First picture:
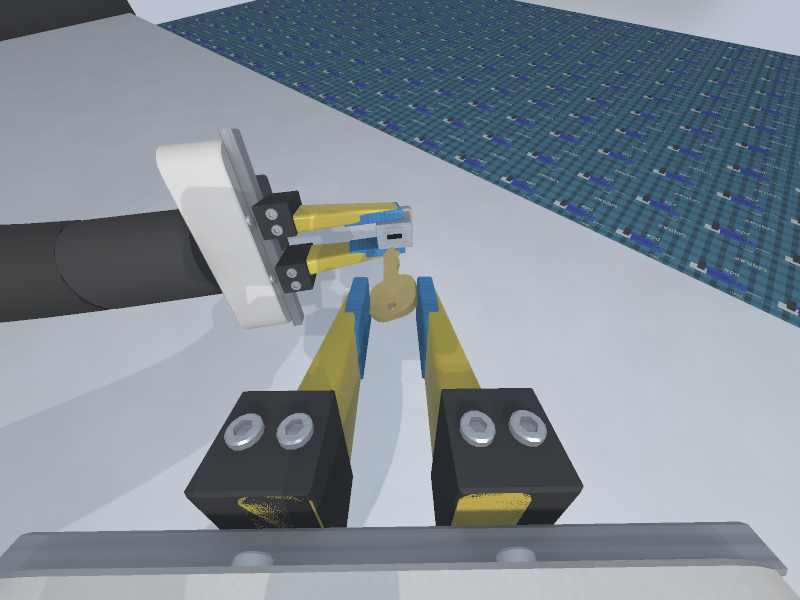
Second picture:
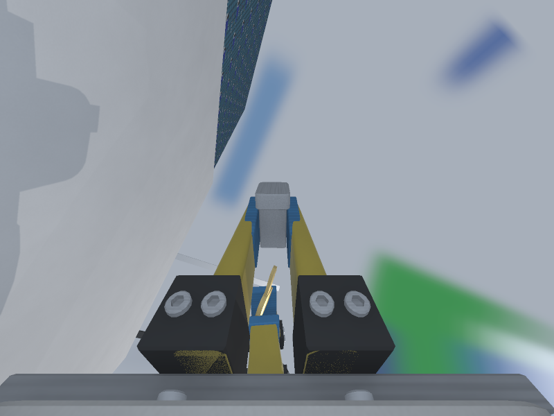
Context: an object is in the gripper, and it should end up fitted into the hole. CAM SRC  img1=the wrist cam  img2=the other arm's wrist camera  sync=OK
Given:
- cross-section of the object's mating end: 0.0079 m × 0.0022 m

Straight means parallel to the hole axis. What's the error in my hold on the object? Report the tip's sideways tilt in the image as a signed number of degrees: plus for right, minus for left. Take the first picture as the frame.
-2°
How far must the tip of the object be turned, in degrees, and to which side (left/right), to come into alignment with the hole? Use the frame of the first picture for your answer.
2 degrees, right
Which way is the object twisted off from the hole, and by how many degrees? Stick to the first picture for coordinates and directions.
Counterclockwise, 19°
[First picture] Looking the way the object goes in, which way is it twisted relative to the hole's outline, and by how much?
Counterclockwise, 19°
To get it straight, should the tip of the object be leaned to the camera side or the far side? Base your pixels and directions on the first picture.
Lean it 14° to the far side.
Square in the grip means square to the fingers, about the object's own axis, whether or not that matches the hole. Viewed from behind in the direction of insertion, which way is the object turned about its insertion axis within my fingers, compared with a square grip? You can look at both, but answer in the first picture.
Anticlockwise
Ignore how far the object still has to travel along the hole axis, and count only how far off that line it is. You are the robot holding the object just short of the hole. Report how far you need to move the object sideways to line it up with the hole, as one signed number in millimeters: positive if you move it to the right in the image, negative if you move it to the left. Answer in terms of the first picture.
+1.1 mm
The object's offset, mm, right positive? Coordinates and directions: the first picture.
-1.1 mm
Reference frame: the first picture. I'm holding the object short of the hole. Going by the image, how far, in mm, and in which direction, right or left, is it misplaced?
1.1 mm, left
